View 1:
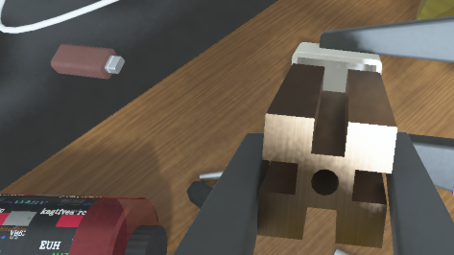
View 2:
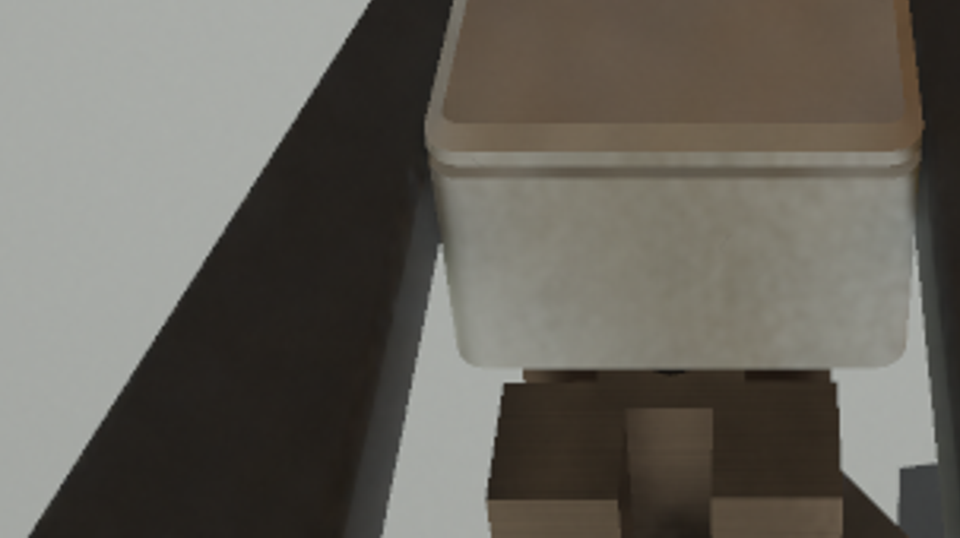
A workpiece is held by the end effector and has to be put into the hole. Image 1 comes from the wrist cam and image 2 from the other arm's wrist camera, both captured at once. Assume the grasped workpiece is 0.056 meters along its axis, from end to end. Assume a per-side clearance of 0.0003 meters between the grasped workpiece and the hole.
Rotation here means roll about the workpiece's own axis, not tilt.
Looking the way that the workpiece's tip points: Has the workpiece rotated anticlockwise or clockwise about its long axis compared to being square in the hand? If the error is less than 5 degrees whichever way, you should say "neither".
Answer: Clockwise
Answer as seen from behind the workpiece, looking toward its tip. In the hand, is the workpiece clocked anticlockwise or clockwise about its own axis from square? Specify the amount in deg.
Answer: Clockwise, 7 degrees
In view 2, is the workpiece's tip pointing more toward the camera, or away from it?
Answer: Toward
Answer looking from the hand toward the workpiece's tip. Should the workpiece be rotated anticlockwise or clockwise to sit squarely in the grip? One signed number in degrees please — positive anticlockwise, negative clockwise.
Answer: 7
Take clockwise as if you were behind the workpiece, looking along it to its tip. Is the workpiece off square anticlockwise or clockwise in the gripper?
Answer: Clockwise
